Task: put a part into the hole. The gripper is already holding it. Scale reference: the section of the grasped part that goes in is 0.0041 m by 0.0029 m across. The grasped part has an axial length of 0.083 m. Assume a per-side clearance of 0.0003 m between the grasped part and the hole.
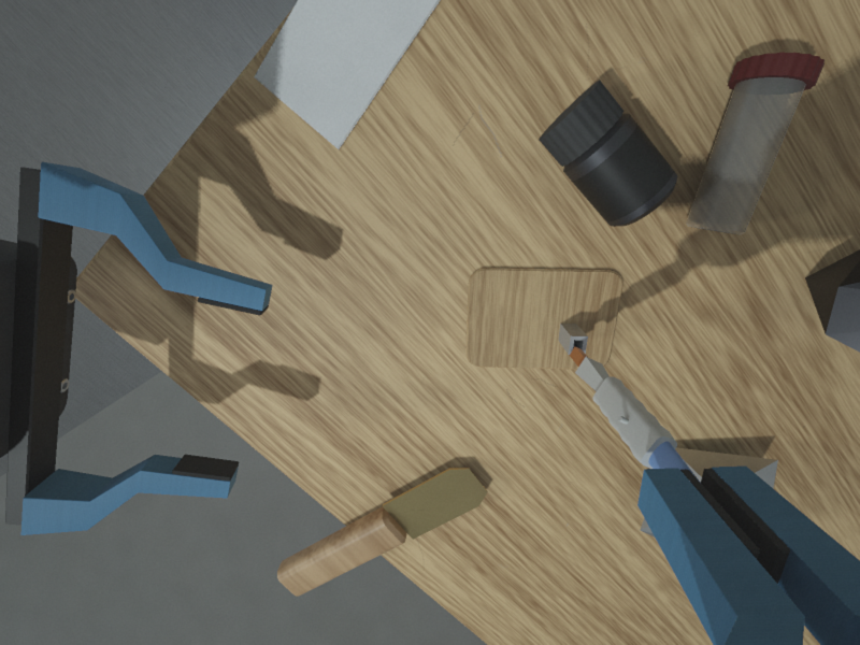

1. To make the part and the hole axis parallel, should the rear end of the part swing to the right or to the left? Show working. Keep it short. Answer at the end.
Tip at (575, 352)
50 mm back along its center line: (641, 431)
If it were straight, that would be at (633, 430)
The difference has a component of 7.7 px to the right
At about 3.93 px/mm, that's 7.7 / 3.93 = 2.0 mm
Its rear end leans asin(2.0 / 50) = 2° that way, so its tip points to the left
=> left
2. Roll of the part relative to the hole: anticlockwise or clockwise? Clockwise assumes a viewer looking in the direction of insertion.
clockwise
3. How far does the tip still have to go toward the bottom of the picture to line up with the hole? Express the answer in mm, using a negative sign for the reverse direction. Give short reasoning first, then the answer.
Tip at (575, 352), hole at (578, 345)
Gap along the axis ≈ 1.9 mm
Pushed straight in, it lands at (573, 350)
Its miss has a component of 4.7 px toward the bottom of the picture
Scale that way ≈ 2.42 px/mm
Offset = 4.7 / 2.42 = 1.9 mm
=> -1.9
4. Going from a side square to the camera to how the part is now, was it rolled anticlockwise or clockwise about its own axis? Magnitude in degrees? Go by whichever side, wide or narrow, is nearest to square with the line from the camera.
23° anticlockwise
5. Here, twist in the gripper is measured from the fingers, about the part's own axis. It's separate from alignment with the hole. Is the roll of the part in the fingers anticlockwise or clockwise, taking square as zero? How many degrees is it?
27° clockwise
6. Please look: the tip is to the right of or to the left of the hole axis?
left
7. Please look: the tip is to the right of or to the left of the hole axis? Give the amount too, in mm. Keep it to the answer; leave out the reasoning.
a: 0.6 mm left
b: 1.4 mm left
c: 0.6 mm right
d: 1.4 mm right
b
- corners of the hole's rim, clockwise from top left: (574, 339), (583, 340), (581, 351), (572, 351)
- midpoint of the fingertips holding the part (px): (690, 486)
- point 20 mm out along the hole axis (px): (596, 368)
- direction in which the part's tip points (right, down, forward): [0.01, -0.34, 0.94]
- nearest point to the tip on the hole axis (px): (579, 347)
